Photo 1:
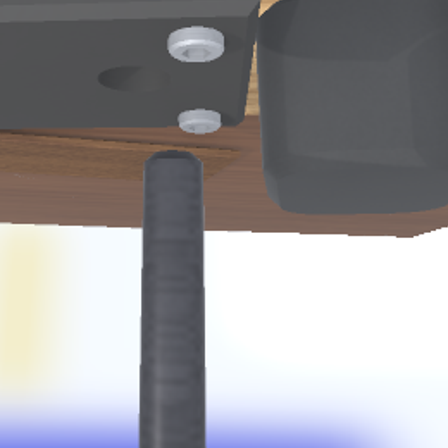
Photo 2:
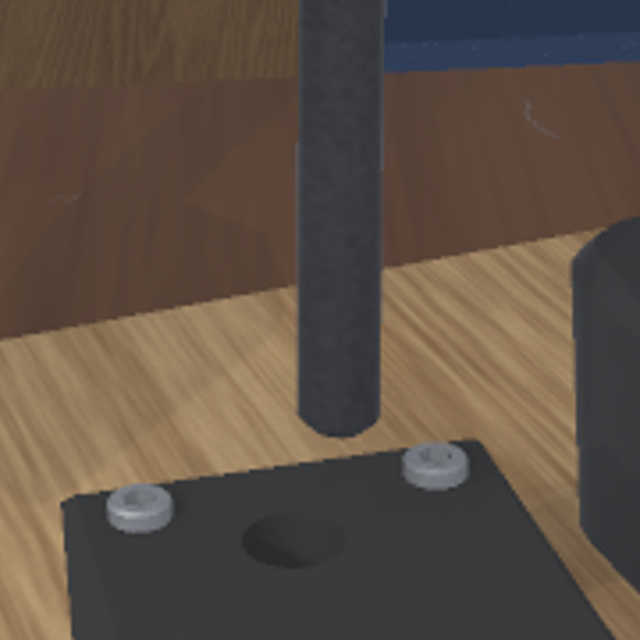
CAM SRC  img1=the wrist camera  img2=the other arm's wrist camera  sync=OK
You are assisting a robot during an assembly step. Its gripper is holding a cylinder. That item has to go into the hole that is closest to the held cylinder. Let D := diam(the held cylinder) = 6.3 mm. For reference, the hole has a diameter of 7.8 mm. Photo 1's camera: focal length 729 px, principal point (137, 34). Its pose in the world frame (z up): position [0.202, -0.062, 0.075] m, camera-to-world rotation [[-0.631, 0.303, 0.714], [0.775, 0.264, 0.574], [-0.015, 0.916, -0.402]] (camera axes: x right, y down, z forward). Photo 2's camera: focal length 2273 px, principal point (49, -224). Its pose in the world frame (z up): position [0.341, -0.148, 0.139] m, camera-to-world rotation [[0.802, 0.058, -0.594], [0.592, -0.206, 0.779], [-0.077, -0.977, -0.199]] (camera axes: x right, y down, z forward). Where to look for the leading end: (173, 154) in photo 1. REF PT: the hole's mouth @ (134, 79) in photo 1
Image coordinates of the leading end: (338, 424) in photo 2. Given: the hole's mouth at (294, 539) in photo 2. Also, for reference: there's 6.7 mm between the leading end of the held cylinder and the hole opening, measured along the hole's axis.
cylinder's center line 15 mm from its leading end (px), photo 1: (172, 305)
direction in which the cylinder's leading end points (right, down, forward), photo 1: [0.02, -0.94, 0.35]
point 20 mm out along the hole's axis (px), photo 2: (278, 289)
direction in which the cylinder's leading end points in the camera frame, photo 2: [0.02, 0.98, 0.20]
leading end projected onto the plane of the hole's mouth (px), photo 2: (342, 505)
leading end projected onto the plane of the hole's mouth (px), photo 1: (173, 93)
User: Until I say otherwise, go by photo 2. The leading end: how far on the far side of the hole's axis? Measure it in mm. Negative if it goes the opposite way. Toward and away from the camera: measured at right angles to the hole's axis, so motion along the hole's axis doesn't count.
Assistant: +4.7
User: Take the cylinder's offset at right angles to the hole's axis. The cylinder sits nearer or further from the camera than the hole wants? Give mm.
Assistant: Further, 4.7 mm.
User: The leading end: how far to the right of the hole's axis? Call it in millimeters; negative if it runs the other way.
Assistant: +3.8
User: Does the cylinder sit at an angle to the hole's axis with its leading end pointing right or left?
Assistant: left
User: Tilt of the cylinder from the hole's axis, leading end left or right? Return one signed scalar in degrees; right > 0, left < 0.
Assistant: -3
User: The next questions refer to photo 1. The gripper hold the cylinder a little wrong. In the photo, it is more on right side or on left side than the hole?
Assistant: Right side
